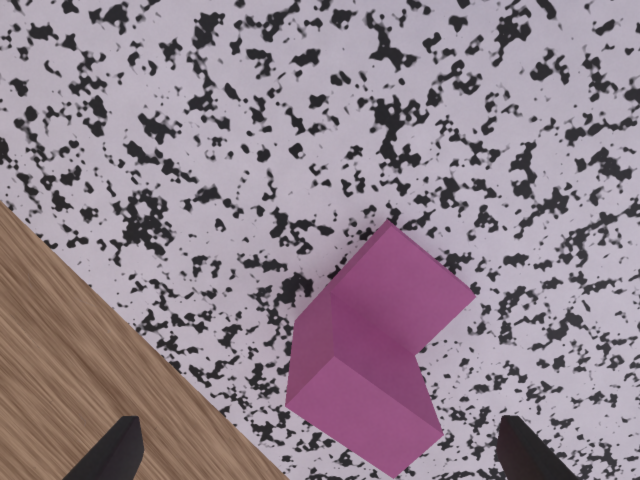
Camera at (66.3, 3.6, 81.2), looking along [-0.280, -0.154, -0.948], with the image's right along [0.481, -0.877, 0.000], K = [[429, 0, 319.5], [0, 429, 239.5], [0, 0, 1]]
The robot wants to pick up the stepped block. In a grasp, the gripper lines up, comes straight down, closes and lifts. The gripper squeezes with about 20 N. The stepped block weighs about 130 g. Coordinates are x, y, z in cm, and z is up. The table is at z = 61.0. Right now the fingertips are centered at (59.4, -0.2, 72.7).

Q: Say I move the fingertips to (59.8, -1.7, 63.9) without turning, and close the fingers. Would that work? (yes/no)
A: no

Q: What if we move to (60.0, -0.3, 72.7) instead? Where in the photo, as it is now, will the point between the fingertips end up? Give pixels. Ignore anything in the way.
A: (336, 417)

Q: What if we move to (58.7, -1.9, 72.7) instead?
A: (364, 479)
